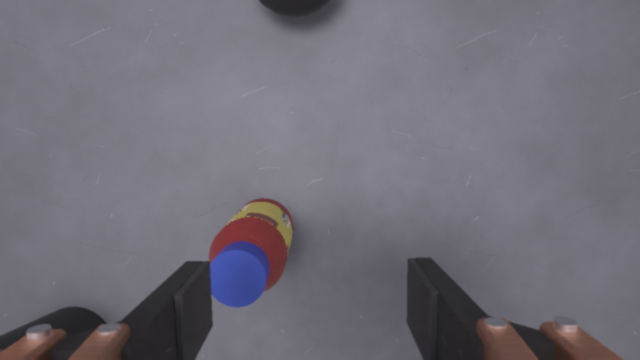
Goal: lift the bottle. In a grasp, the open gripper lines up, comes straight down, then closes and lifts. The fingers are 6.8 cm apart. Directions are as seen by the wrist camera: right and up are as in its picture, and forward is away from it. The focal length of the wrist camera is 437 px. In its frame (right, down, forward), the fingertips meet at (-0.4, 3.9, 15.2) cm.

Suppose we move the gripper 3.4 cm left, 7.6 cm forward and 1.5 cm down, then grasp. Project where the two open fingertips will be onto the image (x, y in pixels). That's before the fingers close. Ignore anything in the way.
(183, 284) and (313, 282)

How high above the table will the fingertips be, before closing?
8.3 cm

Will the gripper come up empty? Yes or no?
No
